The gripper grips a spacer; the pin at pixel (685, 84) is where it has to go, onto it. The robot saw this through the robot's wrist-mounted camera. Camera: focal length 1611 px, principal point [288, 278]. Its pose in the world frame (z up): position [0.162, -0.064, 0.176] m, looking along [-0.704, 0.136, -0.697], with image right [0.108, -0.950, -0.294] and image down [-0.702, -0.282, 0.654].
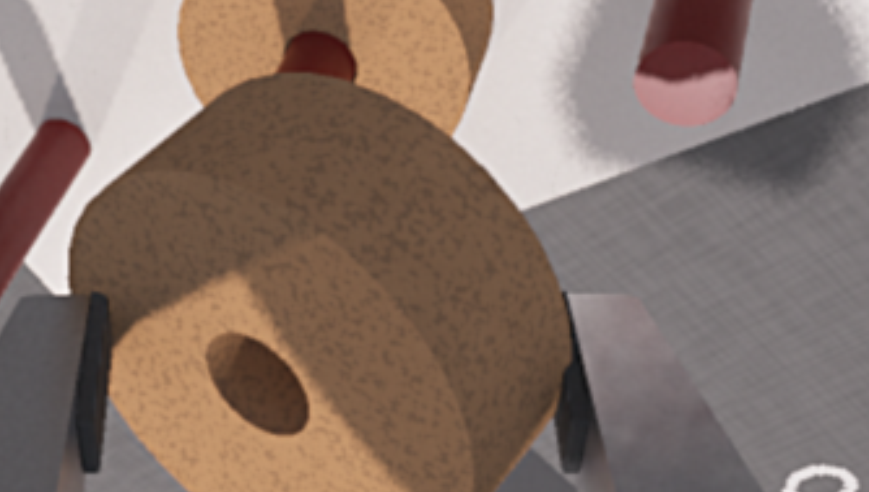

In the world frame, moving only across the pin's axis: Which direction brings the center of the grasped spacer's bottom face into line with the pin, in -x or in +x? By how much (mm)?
+x, 10.2 mm

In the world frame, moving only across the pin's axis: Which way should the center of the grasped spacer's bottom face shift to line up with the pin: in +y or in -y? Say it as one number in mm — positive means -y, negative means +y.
+24.9

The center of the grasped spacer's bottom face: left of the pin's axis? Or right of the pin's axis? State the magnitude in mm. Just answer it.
Left, 24.7 mm

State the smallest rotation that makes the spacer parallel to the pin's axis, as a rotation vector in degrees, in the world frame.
[18, 1, 0]

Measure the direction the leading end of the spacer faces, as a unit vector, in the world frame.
[0.02, -0.31, -0.95]

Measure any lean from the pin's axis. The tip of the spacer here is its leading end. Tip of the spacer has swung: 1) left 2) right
2

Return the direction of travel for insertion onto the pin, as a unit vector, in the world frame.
[0.00, 0.00, -1.00]

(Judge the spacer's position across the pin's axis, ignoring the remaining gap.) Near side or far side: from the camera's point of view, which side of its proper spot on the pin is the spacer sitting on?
Far side

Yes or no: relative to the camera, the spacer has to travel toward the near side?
Yes

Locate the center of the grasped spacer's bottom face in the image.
[364, 277]

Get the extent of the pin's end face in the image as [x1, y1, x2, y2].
[634, 41, 737, 126]

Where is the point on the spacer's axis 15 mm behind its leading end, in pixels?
[274, 367]

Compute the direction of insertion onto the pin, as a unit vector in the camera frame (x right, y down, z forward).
[0.29, -0.65, 0.70]

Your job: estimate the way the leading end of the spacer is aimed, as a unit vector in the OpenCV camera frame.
[0.57, -0.55, 0.61]

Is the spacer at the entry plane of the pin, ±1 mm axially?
No

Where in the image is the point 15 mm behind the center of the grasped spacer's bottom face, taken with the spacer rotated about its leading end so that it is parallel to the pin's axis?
[320, 385]

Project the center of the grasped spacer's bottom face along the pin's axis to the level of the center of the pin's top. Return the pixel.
[436, 97]
